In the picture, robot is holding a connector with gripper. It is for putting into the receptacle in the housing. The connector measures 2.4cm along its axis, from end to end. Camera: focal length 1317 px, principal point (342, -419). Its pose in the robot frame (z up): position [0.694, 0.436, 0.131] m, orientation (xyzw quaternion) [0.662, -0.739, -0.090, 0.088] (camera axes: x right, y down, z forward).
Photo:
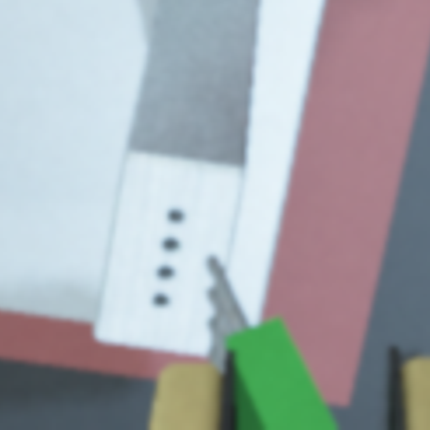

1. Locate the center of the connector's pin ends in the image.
(211, 305)
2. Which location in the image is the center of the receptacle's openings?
(168, 259)
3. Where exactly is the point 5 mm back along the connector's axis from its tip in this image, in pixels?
(239, 367)
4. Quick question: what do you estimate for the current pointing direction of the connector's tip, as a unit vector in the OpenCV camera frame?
[-0.43, -0.29, 0.85]
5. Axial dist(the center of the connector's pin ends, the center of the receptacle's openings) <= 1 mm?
No
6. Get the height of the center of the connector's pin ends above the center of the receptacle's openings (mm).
11.3 mm
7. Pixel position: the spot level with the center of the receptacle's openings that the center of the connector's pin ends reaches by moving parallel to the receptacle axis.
(225, 185)
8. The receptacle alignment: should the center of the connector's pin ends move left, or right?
Left
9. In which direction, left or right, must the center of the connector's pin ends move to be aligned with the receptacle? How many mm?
Left, 3.4 mm
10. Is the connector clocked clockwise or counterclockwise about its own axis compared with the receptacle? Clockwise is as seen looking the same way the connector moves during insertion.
Counterclockwise
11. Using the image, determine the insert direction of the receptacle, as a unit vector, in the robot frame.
[0.00, 0.00, -1.00]
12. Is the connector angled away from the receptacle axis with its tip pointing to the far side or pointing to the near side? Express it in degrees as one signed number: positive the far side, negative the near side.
-1
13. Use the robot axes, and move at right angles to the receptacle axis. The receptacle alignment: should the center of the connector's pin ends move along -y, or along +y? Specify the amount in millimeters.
+y, 5.1 mm
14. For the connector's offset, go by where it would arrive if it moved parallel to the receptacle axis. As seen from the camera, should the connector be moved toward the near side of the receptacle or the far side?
far
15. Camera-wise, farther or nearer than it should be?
Nearer
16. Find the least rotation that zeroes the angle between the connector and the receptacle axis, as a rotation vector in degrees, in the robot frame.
[-24, 7, 0]
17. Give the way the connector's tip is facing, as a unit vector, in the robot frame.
[0.12, 0.41, -0.90]
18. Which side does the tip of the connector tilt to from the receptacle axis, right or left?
Left
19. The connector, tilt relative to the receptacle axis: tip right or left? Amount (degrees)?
Left, 25°
